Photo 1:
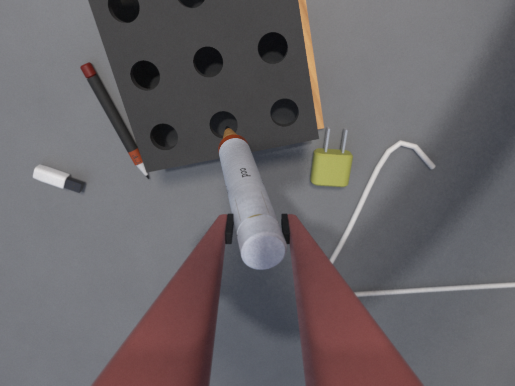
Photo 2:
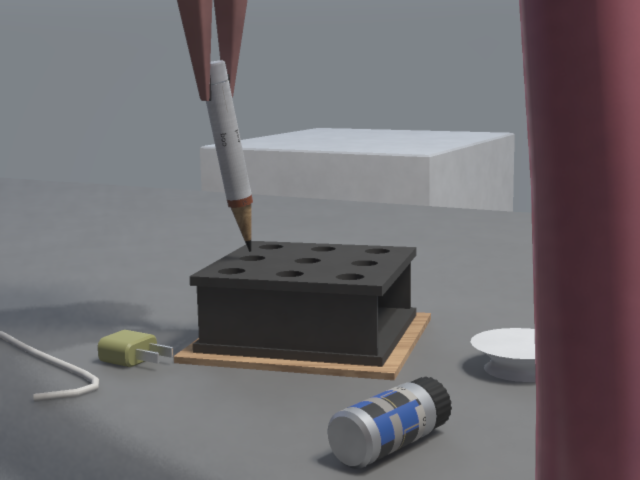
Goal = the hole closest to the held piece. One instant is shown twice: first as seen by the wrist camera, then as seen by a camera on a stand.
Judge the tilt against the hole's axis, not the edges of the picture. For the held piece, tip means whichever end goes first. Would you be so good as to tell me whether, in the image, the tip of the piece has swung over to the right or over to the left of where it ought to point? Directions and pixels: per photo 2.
It has swung 9° over to the right.

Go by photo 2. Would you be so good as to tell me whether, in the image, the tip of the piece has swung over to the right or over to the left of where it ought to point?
It has swung 9° over to the right.

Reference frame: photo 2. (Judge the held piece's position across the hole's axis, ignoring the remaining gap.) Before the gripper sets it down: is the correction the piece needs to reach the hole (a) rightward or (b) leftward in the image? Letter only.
a

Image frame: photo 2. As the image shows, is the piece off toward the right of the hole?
No

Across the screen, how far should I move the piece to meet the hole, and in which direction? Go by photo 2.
1.3 mm to the right

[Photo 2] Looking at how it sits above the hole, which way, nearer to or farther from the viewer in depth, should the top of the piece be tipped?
Away from the viewer

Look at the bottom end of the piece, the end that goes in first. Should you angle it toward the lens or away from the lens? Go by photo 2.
toward

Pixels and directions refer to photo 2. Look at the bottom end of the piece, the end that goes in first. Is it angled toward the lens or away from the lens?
away

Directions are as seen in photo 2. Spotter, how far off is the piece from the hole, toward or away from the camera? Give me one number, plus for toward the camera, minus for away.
+2.1 mm
